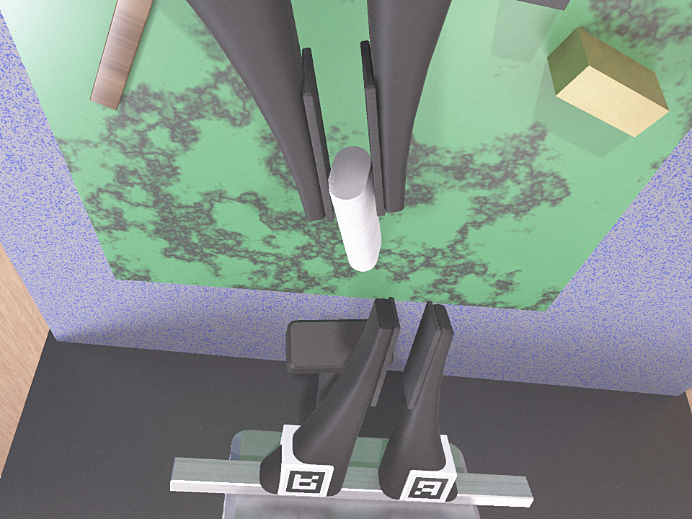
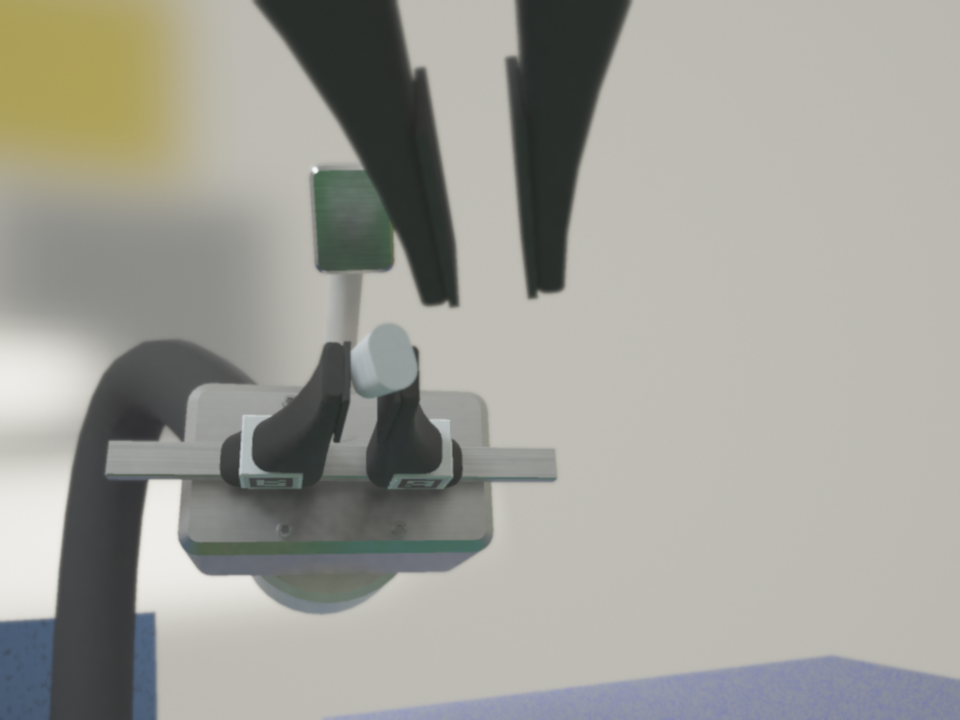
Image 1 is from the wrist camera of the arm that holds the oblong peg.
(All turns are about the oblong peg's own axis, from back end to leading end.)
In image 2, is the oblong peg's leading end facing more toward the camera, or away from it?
Toward
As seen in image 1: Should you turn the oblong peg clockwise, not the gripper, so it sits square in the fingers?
No
